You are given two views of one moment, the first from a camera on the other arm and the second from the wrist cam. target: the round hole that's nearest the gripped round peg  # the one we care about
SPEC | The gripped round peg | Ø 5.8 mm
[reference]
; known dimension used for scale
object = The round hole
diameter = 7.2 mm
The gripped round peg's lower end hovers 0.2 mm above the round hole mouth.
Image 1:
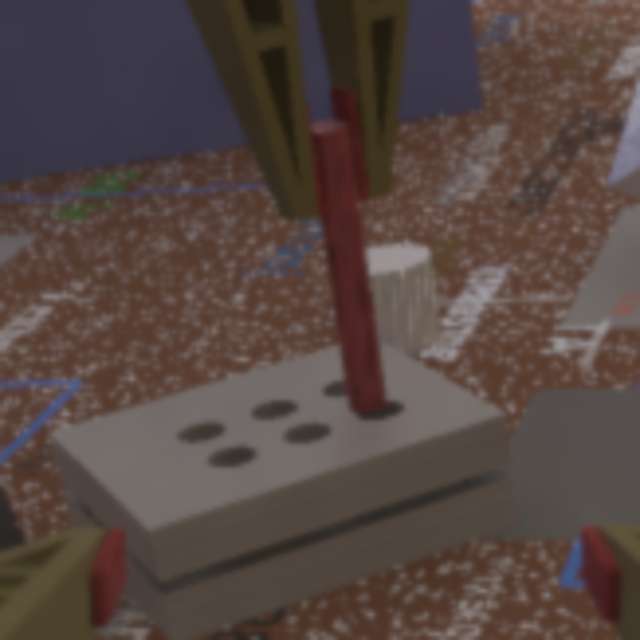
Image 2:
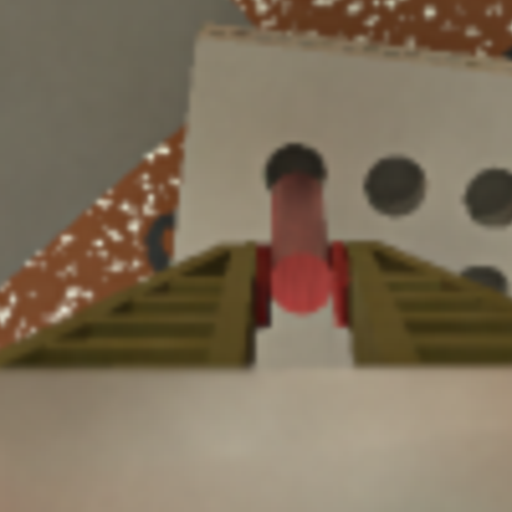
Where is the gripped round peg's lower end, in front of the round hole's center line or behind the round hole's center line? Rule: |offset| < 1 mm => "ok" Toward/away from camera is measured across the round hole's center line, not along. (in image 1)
behind

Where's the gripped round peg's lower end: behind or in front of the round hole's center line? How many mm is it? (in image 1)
behind, 2 mm

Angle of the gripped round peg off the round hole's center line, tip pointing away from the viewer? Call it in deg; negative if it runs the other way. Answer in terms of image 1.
0

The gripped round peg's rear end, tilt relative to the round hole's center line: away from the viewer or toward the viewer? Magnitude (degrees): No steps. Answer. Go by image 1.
0°

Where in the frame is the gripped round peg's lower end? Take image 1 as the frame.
(368, 405)

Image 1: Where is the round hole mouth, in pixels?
(379, 410)

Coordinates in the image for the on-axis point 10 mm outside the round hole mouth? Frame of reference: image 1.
(369, 344)

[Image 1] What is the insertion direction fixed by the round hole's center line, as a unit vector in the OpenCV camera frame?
[0.13, 0.88, 0.47]

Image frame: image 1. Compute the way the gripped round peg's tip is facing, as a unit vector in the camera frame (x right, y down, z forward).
[0.12, 0.88, 0.47]

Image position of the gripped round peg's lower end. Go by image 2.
(297, 196)

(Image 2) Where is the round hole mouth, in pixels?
(295, 174)

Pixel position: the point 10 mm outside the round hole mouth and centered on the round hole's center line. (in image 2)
(296, 191)

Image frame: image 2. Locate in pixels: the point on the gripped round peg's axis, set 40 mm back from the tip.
(301, 282)

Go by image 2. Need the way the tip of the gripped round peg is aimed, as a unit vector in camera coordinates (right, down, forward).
[-0.04, -0.26, 0.97]

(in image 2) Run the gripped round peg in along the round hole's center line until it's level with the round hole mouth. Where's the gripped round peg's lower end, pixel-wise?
(297, 196)

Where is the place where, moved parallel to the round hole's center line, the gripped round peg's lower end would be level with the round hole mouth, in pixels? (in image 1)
(368, 406)
